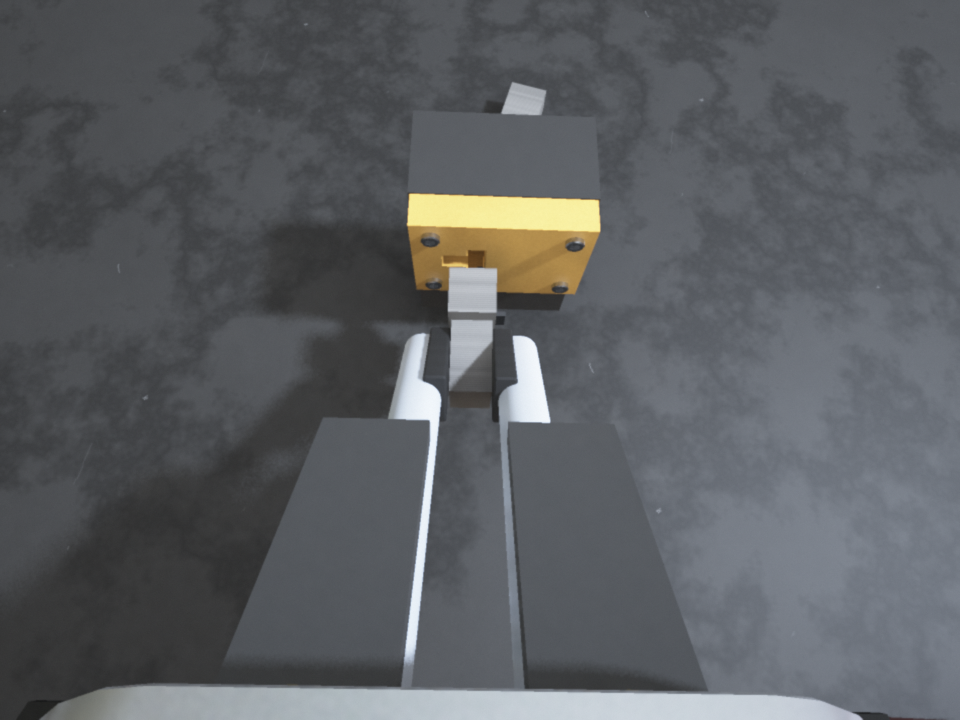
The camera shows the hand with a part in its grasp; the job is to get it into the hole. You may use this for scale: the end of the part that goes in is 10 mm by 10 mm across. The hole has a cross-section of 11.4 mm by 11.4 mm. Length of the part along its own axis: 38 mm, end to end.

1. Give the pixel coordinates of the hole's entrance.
[463, 261]

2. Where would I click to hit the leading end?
[473, 271]

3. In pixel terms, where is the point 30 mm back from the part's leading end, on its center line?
[470, 370]

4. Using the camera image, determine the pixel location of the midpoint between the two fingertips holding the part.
[470, 348]

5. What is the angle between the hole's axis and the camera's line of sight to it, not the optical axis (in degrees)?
60 deg

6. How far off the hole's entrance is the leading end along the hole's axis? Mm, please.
1 mm

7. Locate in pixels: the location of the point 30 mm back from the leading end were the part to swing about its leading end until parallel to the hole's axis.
[470, 370]

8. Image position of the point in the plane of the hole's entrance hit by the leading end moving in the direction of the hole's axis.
[473, 266]

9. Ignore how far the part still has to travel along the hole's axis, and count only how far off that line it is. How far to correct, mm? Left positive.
3 mm

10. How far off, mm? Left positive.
-3 mm

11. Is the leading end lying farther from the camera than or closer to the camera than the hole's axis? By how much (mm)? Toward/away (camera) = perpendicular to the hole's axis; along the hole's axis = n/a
farther, 3 mm

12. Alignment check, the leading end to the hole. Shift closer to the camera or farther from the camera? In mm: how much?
closer, 3 mm

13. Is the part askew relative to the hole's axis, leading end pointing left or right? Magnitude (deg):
0 deg
